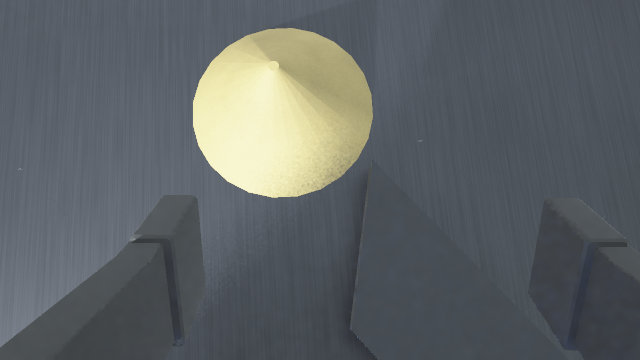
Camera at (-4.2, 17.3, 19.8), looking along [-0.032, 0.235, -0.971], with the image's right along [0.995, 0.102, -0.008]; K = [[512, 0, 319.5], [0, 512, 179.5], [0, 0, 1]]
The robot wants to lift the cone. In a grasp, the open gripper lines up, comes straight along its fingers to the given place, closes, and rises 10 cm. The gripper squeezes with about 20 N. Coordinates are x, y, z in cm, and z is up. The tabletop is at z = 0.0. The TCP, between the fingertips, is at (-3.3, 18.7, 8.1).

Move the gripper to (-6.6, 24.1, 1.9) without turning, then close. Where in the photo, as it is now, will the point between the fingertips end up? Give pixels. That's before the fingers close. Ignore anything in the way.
(277, 111)

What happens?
It slips out of the fingers as they lift.
